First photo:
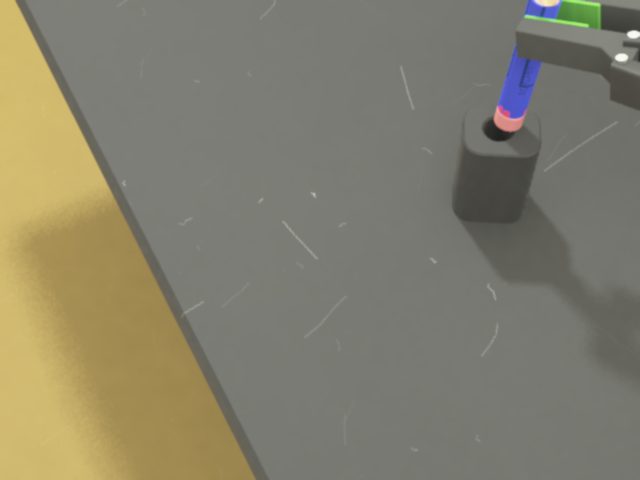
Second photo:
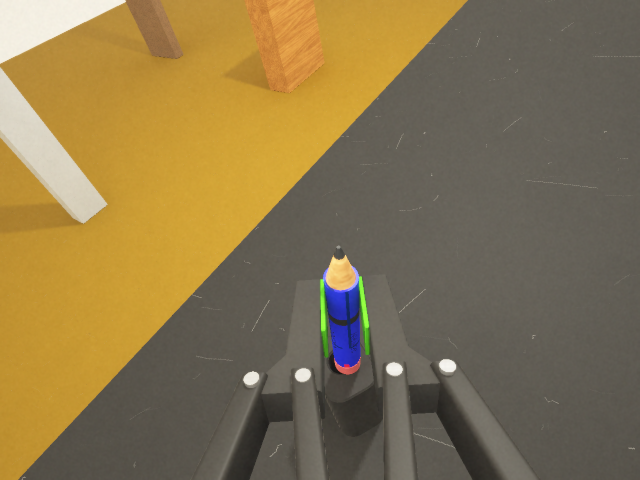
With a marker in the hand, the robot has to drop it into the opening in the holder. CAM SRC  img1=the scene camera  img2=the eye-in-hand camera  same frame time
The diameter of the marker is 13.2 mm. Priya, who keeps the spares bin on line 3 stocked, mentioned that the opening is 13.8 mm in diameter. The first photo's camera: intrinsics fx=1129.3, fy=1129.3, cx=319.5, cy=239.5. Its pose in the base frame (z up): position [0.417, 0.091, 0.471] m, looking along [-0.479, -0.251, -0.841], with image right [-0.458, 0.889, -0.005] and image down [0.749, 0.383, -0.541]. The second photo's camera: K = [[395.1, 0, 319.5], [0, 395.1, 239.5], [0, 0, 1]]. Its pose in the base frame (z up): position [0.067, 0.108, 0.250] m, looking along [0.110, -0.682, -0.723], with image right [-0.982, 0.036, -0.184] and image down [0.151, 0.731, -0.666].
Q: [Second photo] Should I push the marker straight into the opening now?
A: No. Tilt the marker's top 5.0° to the left and 3.3° away from the viewer, pivoting on its leading end. Shift the marker 2.9 mm to the left and 3.5 mm away from the viewer. Then slide it straight in.
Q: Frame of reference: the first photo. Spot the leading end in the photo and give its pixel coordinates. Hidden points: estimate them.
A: [507, 122]
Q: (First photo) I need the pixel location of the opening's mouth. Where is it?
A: [498, 128]
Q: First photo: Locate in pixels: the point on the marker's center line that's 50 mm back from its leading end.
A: [531, 43]
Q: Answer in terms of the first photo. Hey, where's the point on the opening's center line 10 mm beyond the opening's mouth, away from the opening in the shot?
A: [501, 115]
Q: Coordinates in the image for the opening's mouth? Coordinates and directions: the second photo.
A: [341, 360]
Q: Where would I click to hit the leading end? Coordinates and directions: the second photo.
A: [347, 362]
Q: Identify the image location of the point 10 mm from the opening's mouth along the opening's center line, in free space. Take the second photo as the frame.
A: [338, 351]
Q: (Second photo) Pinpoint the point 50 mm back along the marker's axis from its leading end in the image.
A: [343, 313]
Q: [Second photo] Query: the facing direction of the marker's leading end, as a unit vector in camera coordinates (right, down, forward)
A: [0.09, 0.65, 0.76]
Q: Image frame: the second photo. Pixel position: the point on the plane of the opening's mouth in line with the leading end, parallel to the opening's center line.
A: [348, 364]
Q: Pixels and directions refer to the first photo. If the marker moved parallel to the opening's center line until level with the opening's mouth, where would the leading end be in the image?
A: [507, 125]
